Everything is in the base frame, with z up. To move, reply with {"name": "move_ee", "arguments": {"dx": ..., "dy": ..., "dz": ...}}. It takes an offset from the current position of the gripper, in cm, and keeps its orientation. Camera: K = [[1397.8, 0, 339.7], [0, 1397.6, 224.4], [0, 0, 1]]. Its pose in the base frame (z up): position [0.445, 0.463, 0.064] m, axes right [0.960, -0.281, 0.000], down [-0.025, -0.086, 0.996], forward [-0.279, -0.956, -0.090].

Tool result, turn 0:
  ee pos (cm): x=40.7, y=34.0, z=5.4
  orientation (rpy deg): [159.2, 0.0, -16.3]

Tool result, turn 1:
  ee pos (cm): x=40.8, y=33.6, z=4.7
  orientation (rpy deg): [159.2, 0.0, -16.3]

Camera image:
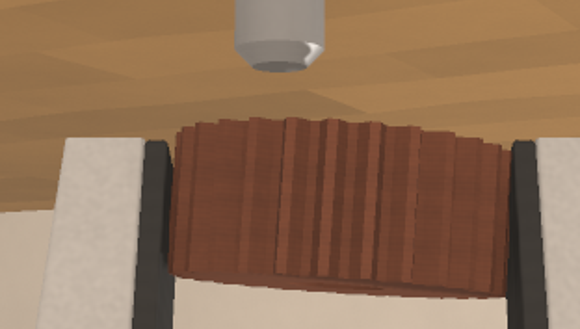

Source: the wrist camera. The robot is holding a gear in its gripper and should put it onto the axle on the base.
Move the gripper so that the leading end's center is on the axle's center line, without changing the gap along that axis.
{"name": "move_ee", "arguments": {"dx": -0.8, "dy": -0.4, "dz": 0.0}}

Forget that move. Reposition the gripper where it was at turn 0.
{"name": "move_ee", "arguments": {"dx": -0.1, "dy": 0.4, "dz": 0.7}}
